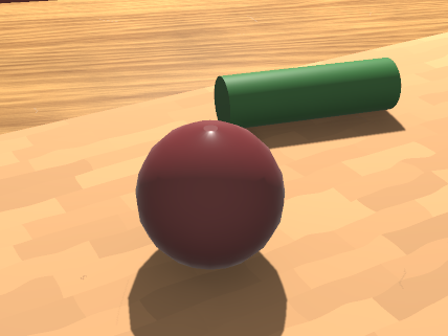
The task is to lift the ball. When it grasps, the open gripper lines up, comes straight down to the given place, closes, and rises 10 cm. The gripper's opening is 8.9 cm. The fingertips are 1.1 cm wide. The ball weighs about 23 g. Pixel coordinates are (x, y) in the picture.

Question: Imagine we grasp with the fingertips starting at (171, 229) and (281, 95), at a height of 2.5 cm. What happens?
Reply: It's held firmly, and lifts cleanly.
